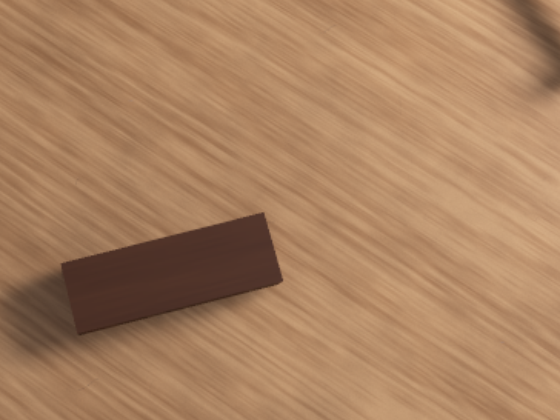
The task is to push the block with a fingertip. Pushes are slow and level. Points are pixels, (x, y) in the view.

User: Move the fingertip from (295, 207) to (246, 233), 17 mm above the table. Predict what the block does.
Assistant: It slides along with almost no turn.
